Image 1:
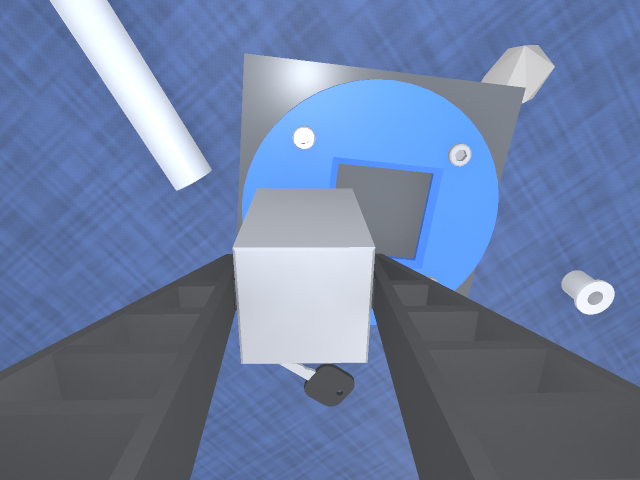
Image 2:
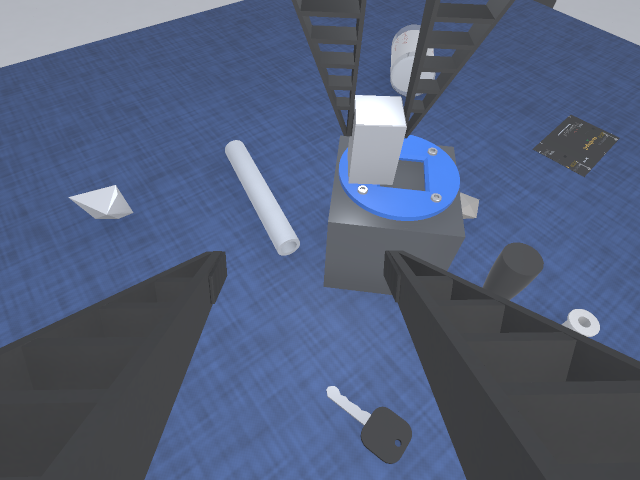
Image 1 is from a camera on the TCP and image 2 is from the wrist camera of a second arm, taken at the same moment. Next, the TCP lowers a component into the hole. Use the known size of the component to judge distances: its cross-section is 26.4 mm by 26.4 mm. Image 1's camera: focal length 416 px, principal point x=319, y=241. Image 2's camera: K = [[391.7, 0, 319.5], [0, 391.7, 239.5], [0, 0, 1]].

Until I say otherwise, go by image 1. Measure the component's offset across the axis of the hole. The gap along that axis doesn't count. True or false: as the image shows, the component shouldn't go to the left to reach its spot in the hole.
True

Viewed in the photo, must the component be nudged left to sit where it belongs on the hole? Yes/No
No

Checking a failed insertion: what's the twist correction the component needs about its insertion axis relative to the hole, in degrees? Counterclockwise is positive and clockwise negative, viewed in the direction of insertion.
-6°

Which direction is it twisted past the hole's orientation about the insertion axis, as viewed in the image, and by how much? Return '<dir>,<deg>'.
counterclockwise,6

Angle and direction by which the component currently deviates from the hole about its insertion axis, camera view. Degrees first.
6° counterclockwise
